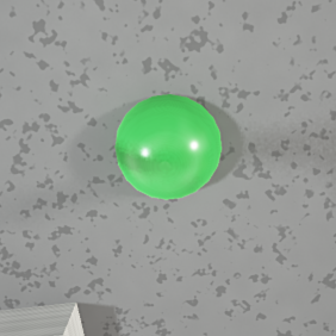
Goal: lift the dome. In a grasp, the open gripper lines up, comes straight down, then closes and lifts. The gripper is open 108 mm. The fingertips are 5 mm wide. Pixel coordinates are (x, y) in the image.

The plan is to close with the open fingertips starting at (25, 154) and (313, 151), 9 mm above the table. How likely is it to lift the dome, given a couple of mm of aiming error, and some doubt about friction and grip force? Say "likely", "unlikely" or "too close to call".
too close to call
